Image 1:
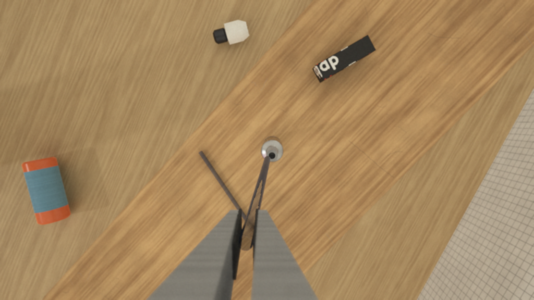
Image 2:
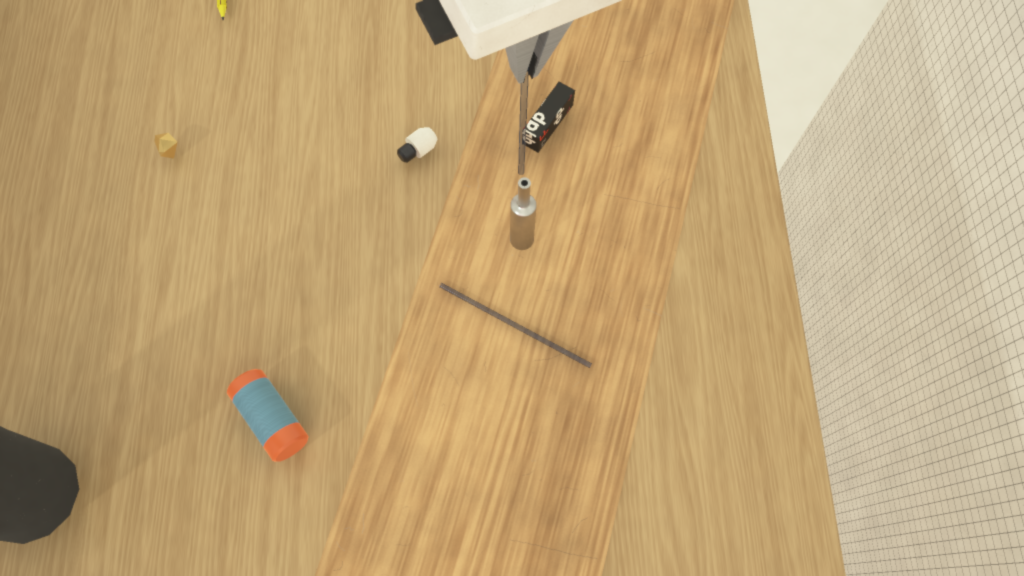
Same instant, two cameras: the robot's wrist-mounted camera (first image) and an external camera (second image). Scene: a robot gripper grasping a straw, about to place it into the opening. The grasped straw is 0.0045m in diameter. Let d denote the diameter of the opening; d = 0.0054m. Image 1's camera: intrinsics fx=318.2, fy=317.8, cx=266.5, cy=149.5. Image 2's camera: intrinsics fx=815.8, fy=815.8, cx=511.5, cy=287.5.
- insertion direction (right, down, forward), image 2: [-0.01, 0.36, 0.93]
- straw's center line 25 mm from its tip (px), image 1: (265, 165)
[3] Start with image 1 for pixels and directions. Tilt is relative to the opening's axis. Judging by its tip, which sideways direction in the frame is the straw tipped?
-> Right
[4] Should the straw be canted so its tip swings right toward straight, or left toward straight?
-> Left
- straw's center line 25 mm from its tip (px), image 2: (521, 156)
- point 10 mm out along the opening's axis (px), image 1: (271, 157)
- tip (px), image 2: (521, 172)
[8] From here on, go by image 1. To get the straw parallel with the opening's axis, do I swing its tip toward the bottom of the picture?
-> yes
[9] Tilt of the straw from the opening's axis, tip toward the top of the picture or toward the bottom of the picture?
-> up
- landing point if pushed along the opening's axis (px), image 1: (267, 155)
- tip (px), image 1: (267, 158)
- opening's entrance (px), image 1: (272, 155)
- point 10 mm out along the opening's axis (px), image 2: (524, 176)
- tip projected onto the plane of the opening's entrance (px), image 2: (520, 185)
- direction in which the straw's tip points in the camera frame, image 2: [-0.01, 0.30, 0.95]
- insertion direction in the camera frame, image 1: [0.02, -0.10, 0.99]
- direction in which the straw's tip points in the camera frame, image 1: [0.05, -0.15, 0.99]
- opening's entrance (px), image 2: (524, 183)
